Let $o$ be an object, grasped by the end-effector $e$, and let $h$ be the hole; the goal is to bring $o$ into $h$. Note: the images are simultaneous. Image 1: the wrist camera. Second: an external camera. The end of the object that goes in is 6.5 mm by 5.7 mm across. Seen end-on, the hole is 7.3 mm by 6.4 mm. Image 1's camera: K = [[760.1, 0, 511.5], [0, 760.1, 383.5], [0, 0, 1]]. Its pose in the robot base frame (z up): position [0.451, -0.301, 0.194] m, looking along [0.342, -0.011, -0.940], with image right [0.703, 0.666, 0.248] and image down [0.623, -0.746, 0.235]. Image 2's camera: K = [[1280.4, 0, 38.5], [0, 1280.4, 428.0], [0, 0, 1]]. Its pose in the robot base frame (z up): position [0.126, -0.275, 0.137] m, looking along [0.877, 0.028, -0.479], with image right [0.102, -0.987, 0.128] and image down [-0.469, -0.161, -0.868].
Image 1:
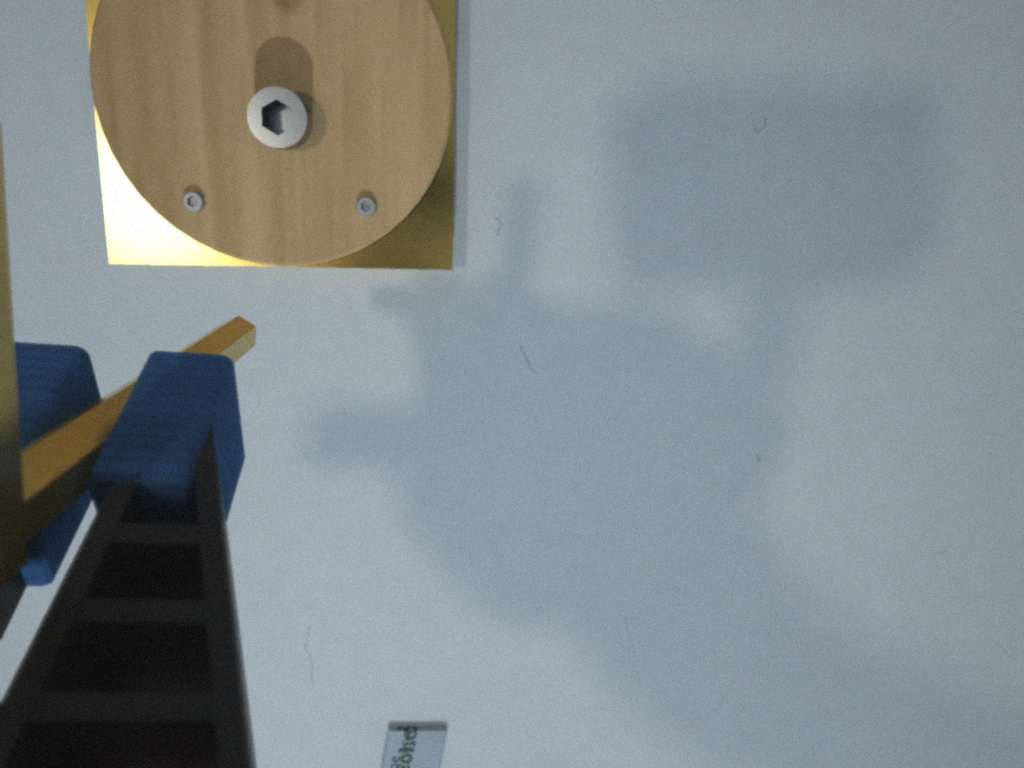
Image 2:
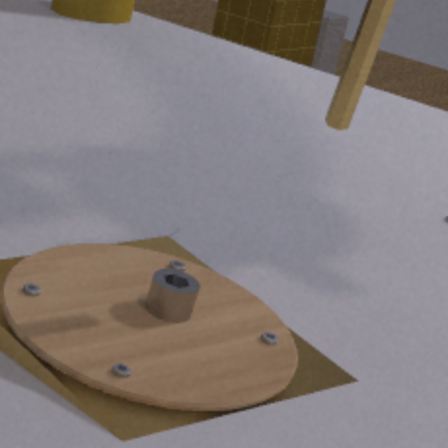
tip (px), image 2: (335, 125)
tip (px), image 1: (239, 333)
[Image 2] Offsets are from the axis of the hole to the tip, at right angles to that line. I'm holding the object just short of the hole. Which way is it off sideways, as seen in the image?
Right.
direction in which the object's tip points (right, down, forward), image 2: [-0.21, 0.79, 0.57]
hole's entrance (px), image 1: (277, 117)
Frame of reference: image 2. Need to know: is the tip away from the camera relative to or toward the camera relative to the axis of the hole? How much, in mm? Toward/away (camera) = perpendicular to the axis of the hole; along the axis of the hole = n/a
29.7 mm away
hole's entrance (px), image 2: (176, 280)
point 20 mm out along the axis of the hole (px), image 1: (258, 106)
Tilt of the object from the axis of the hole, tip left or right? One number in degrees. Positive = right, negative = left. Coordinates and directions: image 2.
-0.6
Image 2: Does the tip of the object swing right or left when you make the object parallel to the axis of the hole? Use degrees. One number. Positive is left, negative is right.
-0.6
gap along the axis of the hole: 40.7 mm
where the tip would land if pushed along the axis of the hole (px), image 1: (279, 302)
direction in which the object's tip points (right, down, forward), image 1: [-0.11, -0.24, 0.97]
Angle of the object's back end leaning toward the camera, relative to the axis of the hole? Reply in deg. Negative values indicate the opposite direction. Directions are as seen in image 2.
0.5
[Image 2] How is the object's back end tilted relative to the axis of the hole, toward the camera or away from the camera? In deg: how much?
0.5 degrees toward
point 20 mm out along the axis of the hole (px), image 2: (197, 211)
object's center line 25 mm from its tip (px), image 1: (197, 364)
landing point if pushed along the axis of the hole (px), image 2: (286, 264)
